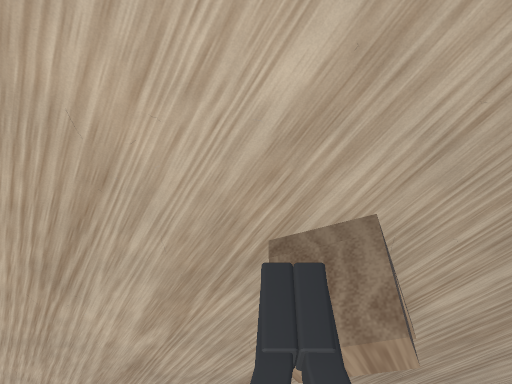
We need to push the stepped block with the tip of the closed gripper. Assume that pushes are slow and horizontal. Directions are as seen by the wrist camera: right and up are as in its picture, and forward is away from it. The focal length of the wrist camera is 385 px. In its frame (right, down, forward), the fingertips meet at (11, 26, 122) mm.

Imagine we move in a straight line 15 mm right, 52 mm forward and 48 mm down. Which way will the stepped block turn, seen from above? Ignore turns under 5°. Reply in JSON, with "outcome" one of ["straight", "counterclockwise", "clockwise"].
{"outcome": "counterclockwise"}

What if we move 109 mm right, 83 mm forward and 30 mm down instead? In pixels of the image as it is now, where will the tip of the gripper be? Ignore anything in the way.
(480, 297)

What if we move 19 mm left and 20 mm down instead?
(231, 339)

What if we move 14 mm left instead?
(247, 275)

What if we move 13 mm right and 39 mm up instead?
(331, 152)
